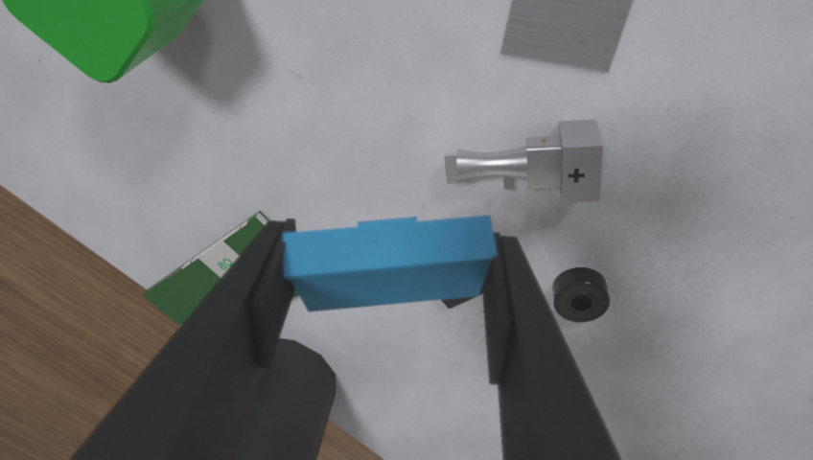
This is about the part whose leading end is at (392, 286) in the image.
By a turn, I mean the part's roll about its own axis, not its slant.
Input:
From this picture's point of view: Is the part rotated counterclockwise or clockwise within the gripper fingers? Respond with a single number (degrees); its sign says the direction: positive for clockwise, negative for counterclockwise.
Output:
-9.6
